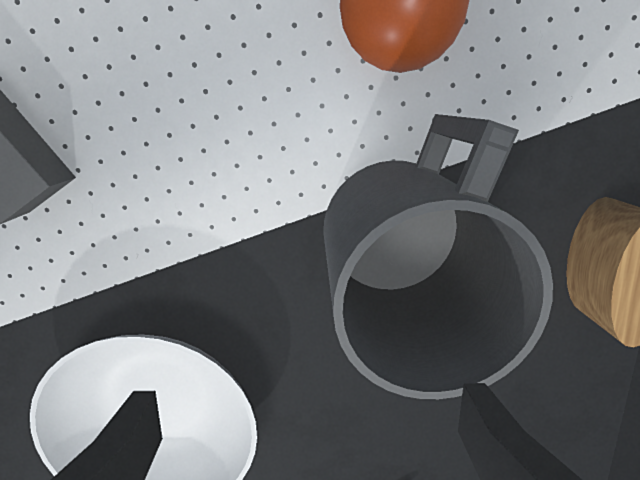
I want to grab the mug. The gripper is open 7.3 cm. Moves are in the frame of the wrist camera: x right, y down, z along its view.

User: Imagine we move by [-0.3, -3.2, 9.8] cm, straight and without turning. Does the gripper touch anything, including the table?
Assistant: No.

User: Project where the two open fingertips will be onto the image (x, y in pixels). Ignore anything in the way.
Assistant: [231, 261] and [386, 259]

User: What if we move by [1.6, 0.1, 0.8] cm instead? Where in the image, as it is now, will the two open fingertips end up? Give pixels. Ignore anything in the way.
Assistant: [231, 407] and [509, 401]

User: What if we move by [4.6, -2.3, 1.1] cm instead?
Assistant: [348, 312] and [617, 308]
